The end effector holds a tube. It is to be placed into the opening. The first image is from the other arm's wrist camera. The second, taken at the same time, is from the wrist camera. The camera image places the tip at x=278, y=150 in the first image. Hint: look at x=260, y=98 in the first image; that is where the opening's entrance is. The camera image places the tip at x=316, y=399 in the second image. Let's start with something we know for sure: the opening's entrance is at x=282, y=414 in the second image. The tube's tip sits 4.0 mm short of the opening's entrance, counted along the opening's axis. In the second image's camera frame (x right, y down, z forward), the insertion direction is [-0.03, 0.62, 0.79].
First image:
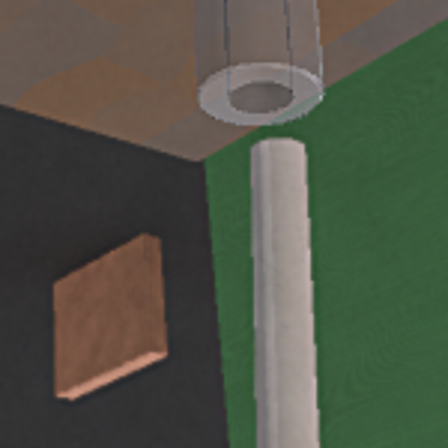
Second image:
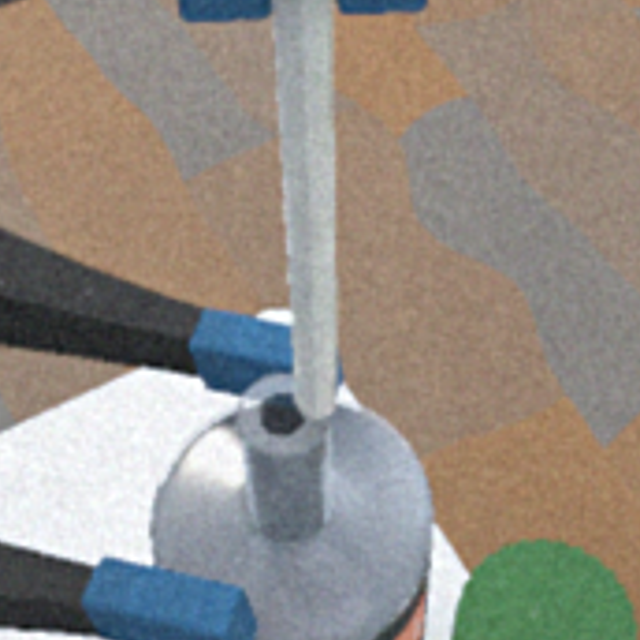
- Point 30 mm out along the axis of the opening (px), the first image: x=274, y=372
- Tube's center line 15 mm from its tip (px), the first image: x=282, y=280
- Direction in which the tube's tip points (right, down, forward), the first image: [-0.06, -0.86, 0.52]
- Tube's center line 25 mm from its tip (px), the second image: x=313, y=313
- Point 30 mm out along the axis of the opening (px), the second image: x=272, y=307
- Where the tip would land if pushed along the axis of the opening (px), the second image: x=317, y=412
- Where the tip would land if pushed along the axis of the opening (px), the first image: x=276, y=118
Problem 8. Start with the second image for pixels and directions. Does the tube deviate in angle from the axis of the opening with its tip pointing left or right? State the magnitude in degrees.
0 deg
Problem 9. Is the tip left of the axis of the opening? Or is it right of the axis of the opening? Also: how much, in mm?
5.1 mm right
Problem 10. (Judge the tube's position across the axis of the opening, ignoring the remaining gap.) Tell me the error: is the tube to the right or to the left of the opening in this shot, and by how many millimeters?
To the right, 5.1 millimeters
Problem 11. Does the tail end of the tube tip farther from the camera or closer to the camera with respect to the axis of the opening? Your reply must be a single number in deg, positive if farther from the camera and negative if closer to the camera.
-1
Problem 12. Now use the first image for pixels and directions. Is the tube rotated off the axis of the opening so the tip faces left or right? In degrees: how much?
1 deg right
